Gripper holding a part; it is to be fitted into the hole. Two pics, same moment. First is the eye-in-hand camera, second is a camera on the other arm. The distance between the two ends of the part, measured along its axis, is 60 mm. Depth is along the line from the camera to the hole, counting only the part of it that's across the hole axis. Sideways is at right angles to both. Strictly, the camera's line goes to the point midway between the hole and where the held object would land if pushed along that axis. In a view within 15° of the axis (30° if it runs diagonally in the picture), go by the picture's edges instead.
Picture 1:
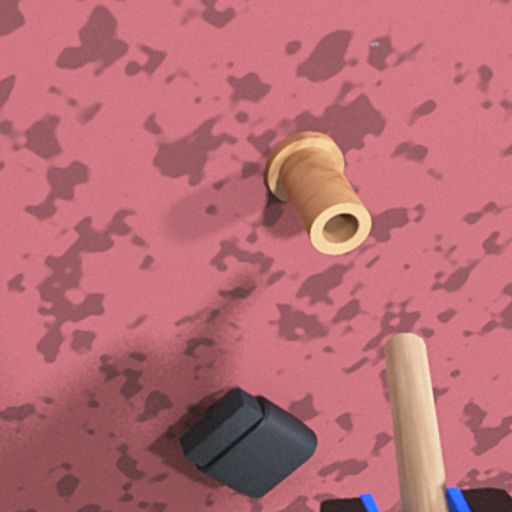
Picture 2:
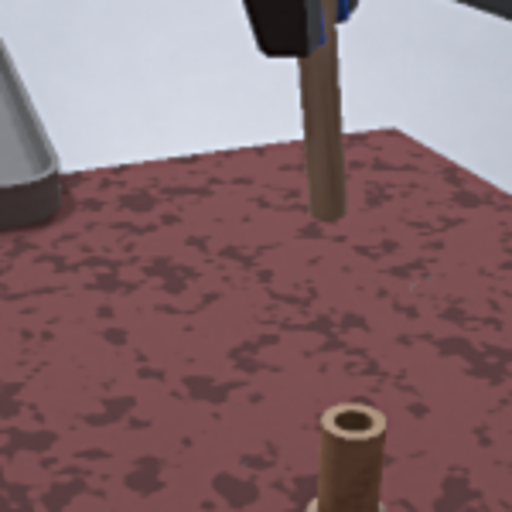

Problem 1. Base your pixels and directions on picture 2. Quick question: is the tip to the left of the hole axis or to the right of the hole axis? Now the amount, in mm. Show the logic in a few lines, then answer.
Tip at [328, 213], hole at [354, 421]
Gap along the axis ≈ 40.2 mm
Pushed straight in, it lands at [317, 425]
Its miss has a component of 36.5 px left
Scale that way ≈ 5.69 px/mm
Offset = 36.5 / 5.69 = 6.4 mm
So: left, 6.4 mm
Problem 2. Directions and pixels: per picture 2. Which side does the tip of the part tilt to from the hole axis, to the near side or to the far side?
far side
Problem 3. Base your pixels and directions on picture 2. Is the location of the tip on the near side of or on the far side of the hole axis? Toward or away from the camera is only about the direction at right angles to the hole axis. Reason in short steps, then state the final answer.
Picture 2: tip at [328, 213], hole at [354, 421]
Picture 1: tip at [404, 345], hole at [340, 229]
Let g be the gap along the axis, d the offset away from picture 2's camera, and s the offset to the right in picture 2
s ≈ -6.4 mm
In picture 2 it looks 32.6 mm out along the axis: 0.84 g + 0.53 d + 0.01 s = 32.6
In picture 1 it looks -0.8 mm across the axis (right is positive): 0.97 d - 0.23 s = -0.8
Solving: g = 40.4 mm, d = -2.3 mm
So: near side
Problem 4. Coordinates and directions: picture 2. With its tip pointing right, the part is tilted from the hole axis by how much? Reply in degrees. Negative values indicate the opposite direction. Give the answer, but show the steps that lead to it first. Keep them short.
Tip at [328, 213]
20 mm back along its center line: [321, 108]
If it were straight, that would be at [335, 93]
The difference has a component of 12.2 px left
At about 6.59 px/mm, that's 12.2 / 6.59 = 1.9 mm
Its back end leans asin(1.9 / 20) = 5° that way, so its tip points right
So: 5
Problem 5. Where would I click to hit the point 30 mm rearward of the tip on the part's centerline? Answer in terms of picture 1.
[422, 485]
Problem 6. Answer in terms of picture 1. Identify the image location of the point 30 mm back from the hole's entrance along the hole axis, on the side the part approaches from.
[400, 329]
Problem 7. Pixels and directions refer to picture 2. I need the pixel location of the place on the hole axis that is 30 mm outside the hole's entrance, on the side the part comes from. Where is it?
[364, 267]
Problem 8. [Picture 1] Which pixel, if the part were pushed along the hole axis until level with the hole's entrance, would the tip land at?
[322, 207]
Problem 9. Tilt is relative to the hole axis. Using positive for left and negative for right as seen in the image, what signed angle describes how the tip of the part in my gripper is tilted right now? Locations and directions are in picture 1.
-14°
